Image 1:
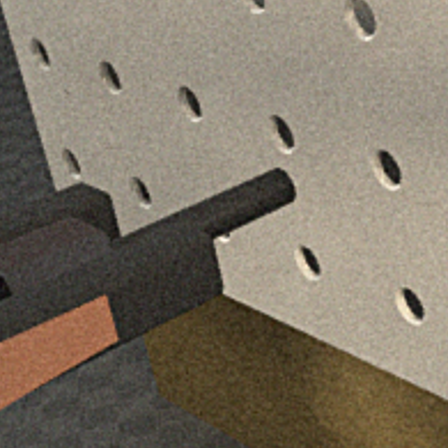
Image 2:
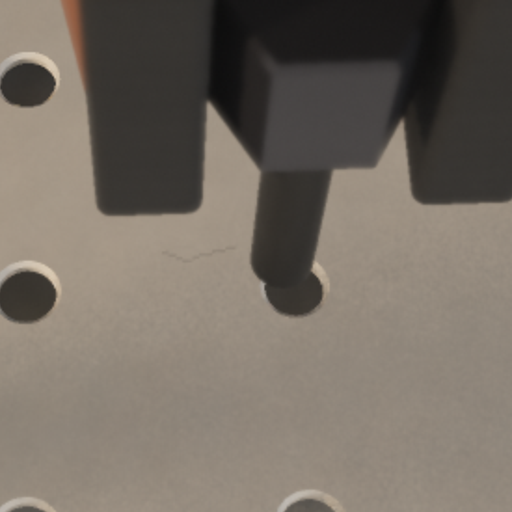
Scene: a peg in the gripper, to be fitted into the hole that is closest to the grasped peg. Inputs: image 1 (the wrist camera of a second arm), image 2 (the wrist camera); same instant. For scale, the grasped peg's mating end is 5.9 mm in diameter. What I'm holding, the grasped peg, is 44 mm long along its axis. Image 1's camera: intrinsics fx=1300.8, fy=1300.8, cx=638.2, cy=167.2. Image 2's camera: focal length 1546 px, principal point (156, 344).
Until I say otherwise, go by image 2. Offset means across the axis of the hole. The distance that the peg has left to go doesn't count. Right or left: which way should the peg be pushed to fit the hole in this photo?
It should be pushed to the right.
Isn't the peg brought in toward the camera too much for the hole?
Yes
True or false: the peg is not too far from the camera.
True
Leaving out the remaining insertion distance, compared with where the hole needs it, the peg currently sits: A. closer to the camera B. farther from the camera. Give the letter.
A
